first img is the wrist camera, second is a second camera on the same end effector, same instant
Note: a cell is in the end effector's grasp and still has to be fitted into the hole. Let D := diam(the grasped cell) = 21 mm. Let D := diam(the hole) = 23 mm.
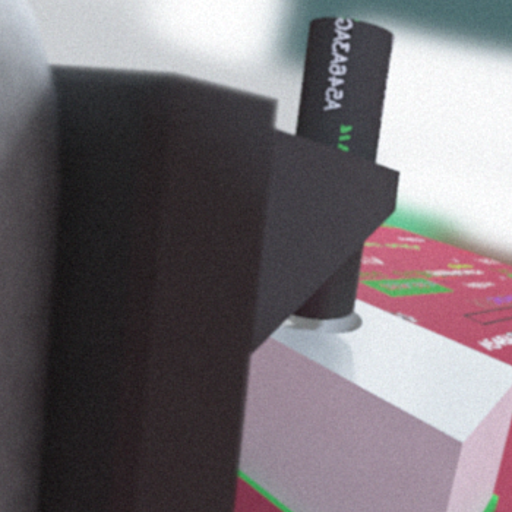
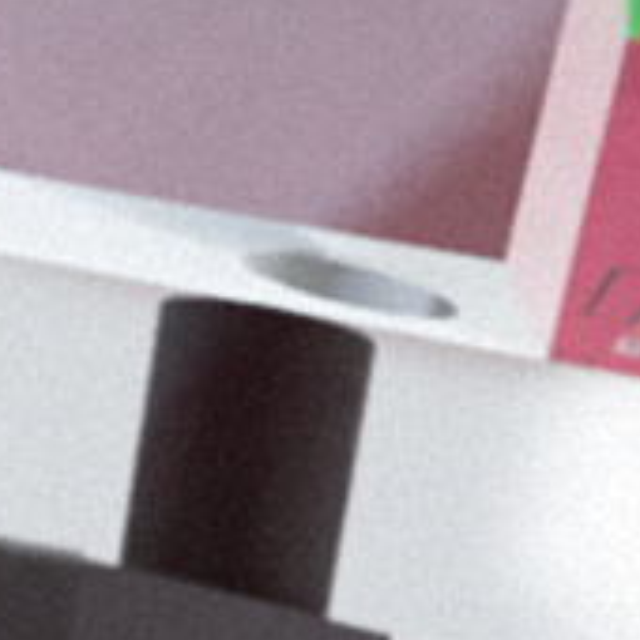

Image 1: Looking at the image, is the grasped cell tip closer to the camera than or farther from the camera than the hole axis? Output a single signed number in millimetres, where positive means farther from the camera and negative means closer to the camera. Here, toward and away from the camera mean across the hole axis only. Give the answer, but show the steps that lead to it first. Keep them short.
Image 1: tip at (314, 305), hole at (322, 315)
Image 2: tip at (269, 322), hole at (350, 287)
Let g be the gap along the axis, d the offset away from image 1's camera, and s the offset to the right in image 1
s ≈ -2.8 mm
In image 1 it looks 2.0 mm out along the axis: 0.93 g + 0.38 d = 2.0
In image 2 it looks -6.7 mm across the axis (right is positive): 0.79 d - 0.62 s = -6.7
Solving: g = 6.5 mm, d = -10.7 mm
Answer: -10.7

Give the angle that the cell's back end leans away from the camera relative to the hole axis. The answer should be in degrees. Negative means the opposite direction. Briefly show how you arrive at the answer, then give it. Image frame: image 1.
If it were straight, the cell would be seen about 69° from end-on
It's seen about 70° from end-on
Its back end leans 70 - 69 = 1° farther from the camera, so its tip points closer to the camera
Answer: 1

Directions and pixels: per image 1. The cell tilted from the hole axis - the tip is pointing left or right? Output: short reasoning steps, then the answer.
Tip at (314, 305)
50 mm back along its center line: (341, 111)
If it were straight, that would be at (351, 112)
The difference has a component of 10.8 px left
At about 4.07 px/mm, that's 10.8 / 4.07 = 2.7 mm
Its back end leans asin(2.7 / 50) = 3° that way, so its tip points right
Answer: Right
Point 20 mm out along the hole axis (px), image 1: (336, 247)
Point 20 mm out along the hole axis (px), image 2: (305, 481)
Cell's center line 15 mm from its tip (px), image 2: (242, 479)
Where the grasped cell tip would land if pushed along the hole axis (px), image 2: (284, 253)
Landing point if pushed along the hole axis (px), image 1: (309, 329)

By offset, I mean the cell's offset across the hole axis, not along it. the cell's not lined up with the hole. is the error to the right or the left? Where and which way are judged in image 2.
to the left
